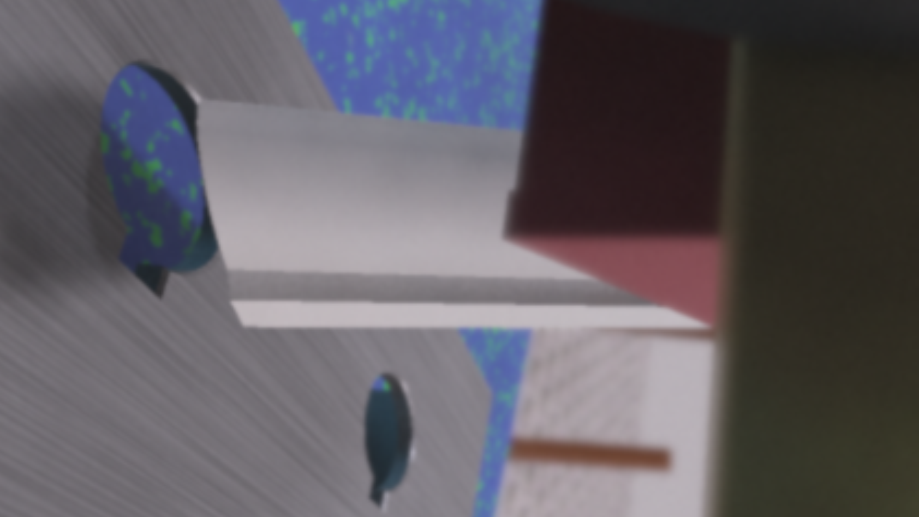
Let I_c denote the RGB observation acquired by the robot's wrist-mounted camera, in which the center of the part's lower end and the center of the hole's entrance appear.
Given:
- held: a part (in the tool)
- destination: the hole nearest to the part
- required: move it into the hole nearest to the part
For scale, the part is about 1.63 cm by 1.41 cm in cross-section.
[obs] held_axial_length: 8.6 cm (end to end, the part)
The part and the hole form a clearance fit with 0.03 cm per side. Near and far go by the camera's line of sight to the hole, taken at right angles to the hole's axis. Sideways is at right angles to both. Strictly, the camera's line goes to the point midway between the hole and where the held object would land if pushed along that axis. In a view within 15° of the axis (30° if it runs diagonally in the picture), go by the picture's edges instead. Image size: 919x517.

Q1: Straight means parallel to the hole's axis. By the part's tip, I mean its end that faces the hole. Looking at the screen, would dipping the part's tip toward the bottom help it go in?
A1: No
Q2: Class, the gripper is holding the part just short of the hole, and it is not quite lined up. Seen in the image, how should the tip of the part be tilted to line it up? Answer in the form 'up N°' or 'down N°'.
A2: up 4°
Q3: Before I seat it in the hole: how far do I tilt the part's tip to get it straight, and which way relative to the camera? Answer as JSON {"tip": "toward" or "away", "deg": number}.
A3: {"tip": "away", "deg": 19}
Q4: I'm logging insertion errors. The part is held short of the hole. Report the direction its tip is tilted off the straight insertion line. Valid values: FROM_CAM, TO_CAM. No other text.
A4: TO_CAM
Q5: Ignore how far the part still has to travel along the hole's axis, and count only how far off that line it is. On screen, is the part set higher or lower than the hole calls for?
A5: lower
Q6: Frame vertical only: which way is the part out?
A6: Toward the bottom
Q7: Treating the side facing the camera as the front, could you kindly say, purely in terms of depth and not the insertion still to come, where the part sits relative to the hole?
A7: In front of it
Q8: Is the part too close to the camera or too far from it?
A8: Too close
